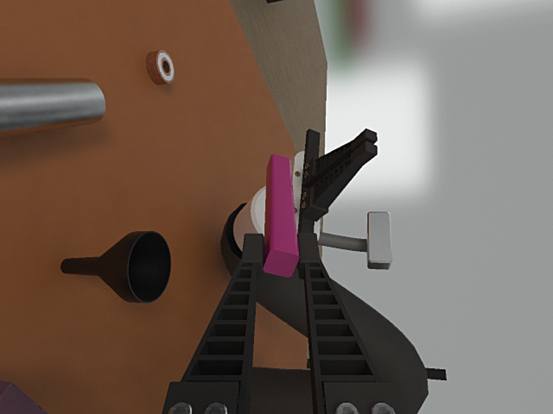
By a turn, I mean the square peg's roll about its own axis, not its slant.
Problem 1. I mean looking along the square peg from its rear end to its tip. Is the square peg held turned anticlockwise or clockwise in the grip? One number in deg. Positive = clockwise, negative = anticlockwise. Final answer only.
18
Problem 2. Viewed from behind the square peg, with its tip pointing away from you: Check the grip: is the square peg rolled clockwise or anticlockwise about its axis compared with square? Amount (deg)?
18° clockwise
